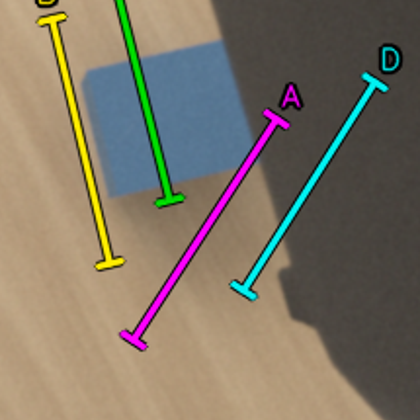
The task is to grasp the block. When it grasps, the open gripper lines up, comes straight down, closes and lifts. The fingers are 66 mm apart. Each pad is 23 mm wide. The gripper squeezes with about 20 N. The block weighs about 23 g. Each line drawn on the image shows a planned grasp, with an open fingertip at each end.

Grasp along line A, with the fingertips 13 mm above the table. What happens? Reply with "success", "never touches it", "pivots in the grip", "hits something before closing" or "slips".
slips
